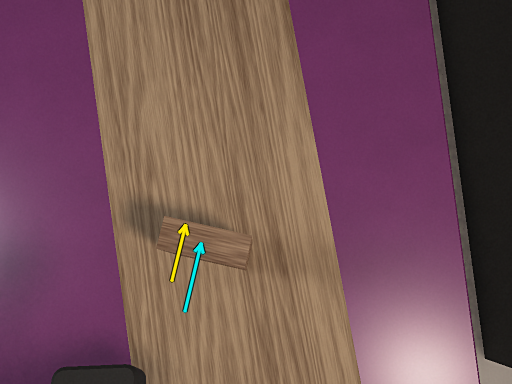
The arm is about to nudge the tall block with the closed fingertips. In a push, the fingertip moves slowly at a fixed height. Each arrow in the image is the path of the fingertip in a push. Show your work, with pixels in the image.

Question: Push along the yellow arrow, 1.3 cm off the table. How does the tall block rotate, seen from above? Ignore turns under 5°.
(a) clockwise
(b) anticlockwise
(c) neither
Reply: Center of mass: (209, 245)
Path: (171, 280) to (185, 225)
Looking along the push, its line passes 2.9 cm left of the center of mass.
Pushing on the left turns it clockwise.
Answer: a
